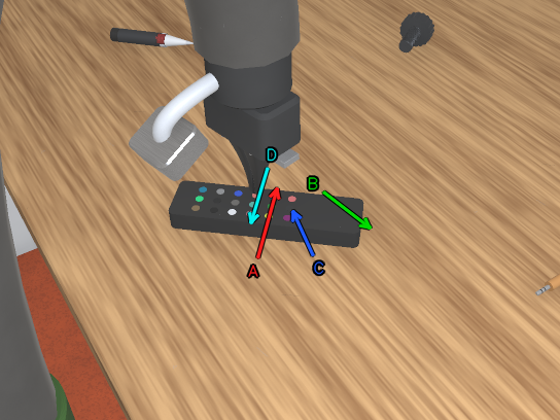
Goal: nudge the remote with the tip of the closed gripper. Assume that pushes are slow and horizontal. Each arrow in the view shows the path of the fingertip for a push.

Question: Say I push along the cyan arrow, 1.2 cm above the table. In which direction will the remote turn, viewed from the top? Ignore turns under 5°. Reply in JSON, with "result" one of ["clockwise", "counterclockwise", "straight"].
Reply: {"result": "counterclockwise"}
